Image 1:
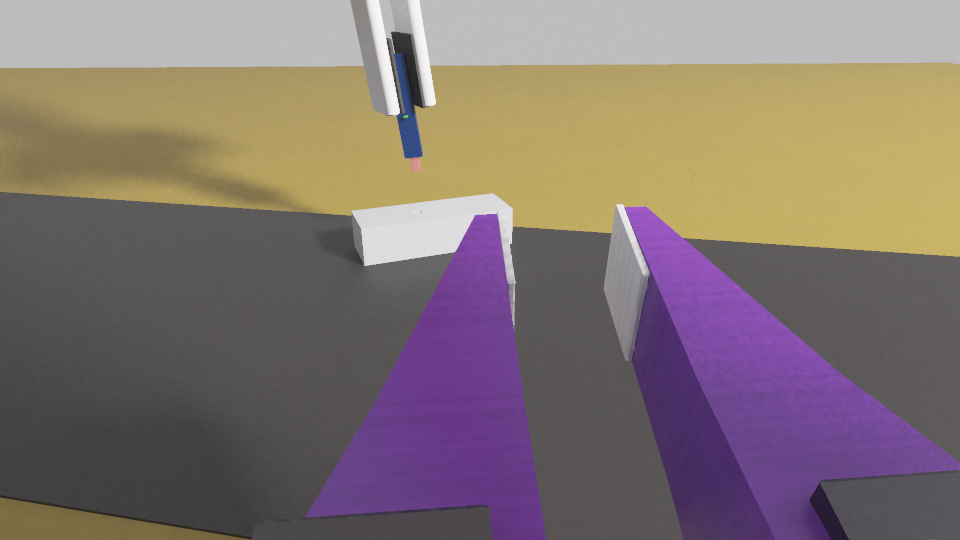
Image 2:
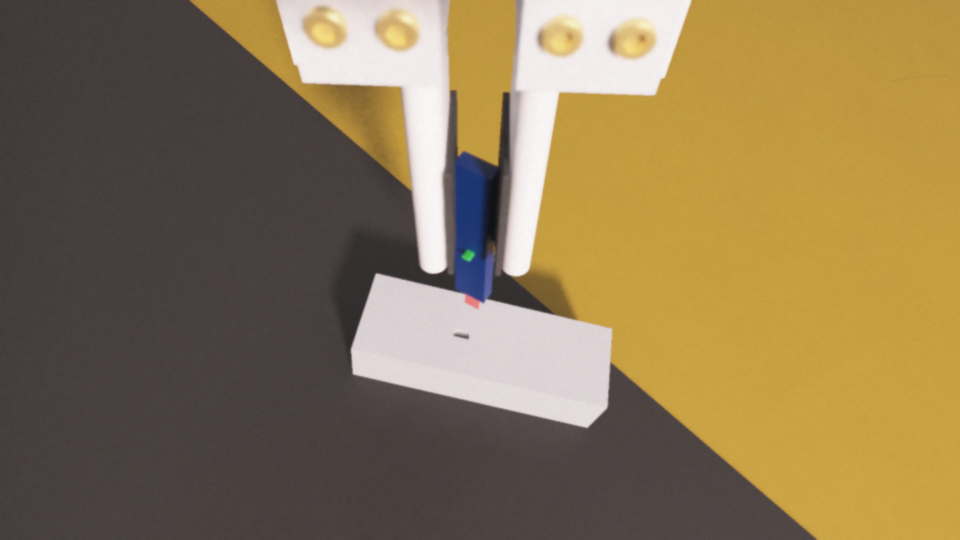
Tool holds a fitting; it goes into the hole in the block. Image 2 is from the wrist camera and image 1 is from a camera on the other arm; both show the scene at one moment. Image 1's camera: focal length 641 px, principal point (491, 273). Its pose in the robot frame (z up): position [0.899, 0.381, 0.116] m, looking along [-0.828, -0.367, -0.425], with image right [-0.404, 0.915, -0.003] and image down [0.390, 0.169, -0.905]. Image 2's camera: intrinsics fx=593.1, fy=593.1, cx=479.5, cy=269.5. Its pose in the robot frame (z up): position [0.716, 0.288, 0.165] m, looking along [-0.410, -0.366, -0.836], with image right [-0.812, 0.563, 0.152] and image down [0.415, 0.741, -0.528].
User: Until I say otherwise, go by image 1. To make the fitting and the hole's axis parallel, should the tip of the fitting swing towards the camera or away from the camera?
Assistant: Towards
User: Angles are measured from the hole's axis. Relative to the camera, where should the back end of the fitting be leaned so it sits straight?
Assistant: Away from the camera
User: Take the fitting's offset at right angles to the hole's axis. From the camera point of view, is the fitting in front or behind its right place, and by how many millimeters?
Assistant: In front, 1.1 mm
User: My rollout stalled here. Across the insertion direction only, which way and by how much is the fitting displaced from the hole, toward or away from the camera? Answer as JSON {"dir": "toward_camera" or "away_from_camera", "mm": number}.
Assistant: {"dir": "toward_camera", "mm": 1.1}
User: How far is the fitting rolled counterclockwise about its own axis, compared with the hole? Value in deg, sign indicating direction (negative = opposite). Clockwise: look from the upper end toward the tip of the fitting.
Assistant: -21
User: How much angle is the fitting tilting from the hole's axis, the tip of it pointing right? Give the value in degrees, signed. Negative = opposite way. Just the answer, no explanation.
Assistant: 7
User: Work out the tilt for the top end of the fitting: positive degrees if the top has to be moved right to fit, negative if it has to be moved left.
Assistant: +7°
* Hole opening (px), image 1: (417, 212)
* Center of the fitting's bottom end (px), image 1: (416, 170)
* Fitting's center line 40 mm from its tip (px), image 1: (399, 78)
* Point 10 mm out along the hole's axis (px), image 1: (415, 191)
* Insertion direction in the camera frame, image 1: [0.00, 0.91, 0.42]
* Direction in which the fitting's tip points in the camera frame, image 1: [0.12, 0.88, 0.47]
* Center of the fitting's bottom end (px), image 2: (472, 304)
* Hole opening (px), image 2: (461, 334)
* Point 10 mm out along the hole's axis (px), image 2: (466, 317)
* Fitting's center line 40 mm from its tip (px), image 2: (475, 199)
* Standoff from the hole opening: 19.9 mm
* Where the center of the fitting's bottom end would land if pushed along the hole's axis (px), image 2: (462, 338)
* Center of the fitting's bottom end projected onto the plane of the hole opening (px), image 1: (418, 212)
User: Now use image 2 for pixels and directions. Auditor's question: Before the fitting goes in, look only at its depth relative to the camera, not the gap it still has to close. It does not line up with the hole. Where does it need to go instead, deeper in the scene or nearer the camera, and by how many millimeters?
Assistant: Deeper in the scene, 1.2 mm
